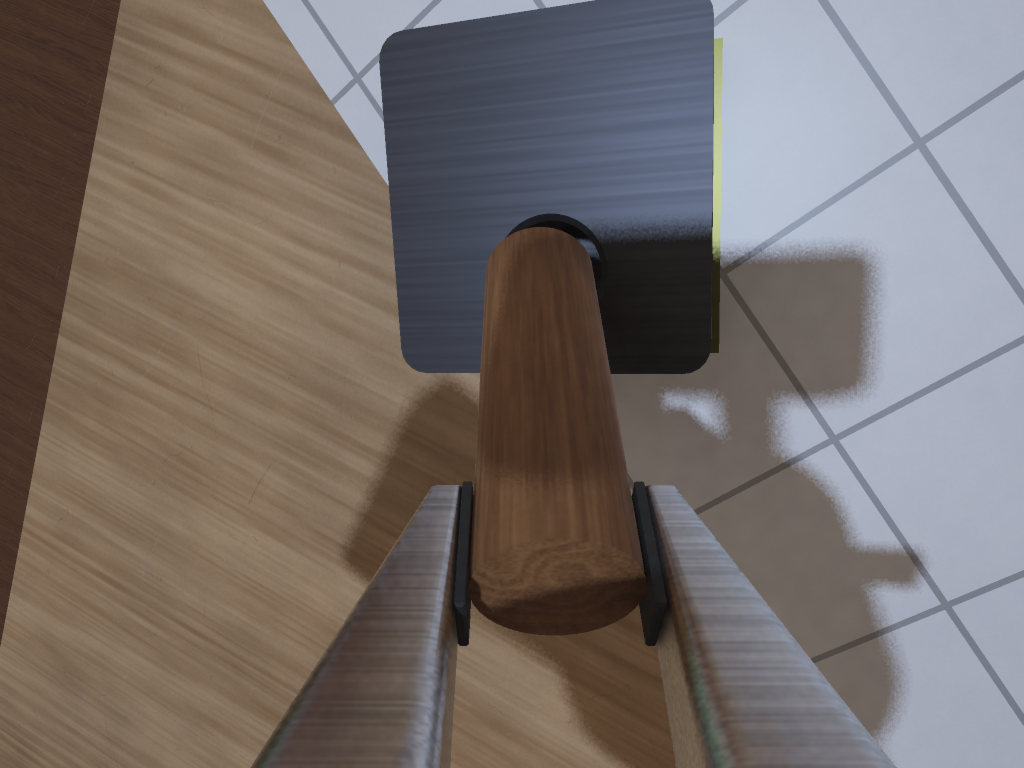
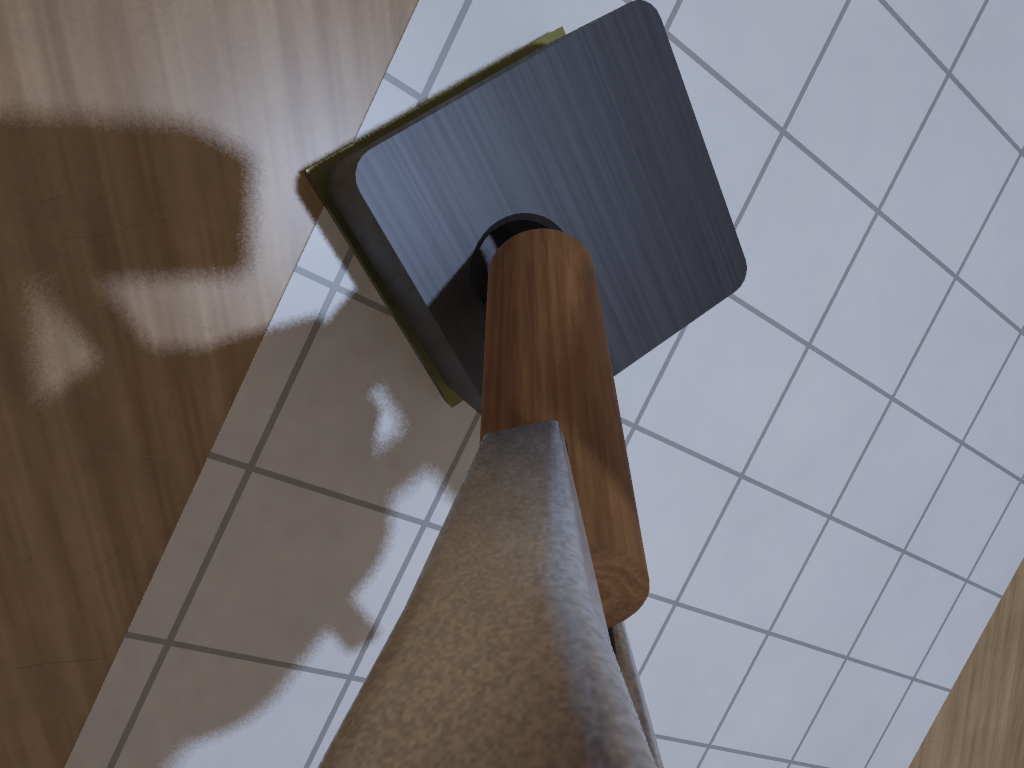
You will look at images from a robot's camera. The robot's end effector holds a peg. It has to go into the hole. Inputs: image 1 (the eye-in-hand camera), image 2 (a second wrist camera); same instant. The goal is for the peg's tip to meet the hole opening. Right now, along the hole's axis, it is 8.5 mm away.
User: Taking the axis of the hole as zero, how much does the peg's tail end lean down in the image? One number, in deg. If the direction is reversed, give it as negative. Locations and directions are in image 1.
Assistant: 30
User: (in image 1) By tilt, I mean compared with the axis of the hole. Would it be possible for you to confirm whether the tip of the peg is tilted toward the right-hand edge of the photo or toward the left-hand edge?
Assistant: It is tilted toward the left-hand edge.
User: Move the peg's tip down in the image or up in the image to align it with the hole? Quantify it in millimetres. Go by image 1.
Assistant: 0.1 mm up
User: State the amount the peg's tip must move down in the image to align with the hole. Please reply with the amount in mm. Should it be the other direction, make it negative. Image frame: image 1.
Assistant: -0.1
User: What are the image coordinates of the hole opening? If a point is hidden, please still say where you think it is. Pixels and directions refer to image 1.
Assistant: (549, 272)
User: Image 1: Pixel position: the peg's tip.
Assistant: (539, 275)
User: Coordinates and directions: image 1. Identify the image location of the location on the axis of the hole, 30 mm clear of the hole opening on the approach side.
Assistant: (506, 279)
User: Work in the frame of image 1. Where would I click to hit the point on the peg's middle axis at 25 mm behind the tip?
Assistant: (543, 357)
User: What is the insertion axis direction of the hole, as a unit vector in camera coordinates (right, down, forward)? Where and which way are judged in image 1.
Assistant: [0.28, -0.19, 0.94]
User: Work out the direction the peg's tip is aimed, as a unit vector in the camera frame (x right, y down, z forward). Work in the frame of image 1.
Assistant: [0.00, -0.66, 0.75]
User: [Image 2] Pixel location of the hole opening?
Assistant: (524, 272)
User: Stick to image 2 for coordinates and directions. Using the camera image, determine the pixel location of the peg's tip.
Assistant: (541, 276)
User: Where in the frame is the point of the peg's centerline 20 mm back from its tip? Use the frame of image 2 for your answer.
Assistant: (545, 340)
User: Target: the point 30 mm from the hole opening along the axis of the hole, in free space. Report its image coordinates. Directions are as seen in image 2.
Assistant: (596, 289)
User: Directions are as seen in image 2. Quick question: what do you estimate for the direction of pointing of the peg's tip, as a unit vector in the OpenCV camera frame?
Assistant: [0.00, -0.66, 0.75]
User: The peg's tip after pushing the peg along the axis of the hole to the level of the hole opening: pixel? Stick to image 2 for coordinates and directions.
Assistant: (523, 272)
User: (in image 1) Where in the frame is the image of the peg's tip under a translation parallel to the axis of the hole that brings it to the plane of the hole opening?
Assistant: (549, 273)
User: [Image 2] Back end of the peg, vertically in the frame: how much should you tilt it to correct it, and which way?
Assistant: 31°, up
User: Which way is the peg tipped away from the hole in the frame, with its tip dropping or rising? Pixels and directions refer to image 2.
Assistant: rising
